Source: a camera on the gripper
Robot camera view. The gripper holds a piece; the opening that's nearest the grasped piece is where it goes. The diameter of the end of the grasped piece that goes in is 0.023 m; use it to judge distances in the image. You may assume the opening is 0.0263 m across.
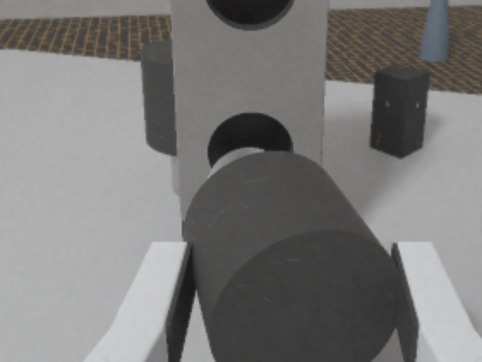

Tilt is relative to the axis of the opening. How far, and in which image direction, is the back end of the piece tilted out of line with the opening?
11° to the right
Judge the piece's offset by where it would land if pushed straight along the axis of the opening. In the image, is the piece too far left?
Yes
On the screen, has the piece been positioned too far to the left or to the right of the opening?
It has been positioned too far to the left.
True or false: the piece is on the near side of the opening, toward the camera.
False
